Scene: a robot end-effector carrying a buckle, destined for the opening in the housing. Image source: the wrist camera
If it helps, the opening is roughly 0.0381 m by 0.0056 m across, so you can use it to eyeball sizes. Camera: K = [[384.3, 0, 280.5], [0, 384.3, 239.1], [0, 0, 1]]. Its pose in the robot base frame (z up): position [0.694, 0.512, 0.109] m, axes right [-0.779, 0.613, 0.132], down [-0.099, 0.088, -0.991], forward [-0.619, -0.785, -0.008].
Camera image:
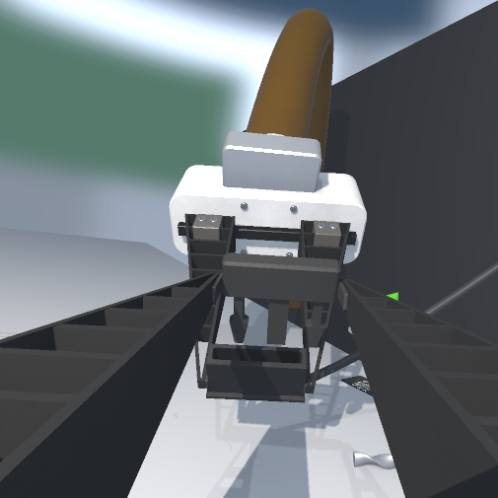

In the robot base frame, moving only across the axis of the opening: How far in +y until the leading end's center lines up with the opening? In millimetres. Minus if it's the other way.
-5

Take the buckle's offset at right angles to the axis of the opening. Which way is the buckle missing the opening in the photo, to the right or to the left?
It's missing it to the right.

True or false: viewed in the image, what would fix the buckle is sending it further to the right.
False

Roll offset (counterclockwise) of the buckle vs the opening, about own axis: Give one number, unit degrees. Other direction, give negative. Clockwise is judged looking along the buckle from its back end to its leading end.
-1.1

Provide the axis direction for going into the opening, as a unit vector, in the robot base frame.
[-0.44, -0.50, -0.75]

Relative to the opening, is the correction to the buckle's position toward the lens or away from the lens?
Away from the lens

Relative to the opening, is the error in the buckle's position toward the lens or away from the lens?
Toward the lens

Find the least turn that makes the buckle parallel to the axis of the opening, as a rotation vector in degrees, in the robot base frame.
[-8, 6, 1]

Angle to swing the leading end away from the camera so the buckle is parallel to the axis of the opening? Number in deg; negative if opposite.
10.4

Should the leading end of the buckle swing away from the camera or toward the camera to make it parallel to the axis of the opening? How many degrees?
10.4° away
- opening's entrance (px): x=257, y=355
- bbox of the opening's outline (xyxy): [211, 347, 302, 363]
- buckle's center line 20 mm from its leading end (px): x=278, y=302
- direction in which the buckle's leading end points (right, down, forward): [-0.06, 0.85, 0.53]
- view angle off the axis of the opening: 31.0°
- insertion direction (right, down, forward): [-0.06, 0.74, 0.67]

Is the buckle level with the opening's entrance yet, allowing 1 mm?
no
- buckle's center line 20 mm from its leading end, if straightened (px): x=278, y=310
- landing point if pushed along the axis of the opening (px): x=274, y=359
